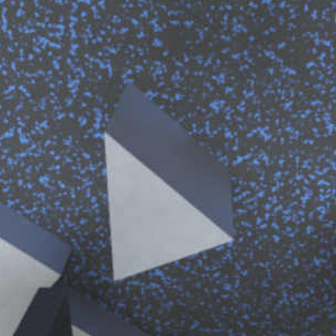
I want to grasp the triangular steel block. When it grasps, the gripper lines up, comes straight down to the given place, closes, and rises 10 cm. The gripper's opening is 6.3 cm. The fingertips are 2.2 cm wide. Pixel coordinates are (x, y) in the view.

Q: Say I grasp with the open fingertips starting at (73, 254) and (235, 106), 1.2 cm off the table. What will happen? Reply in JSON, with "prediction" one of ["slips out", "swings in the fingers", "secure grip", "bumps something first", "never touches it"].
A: {"prediction": "secure grip"}
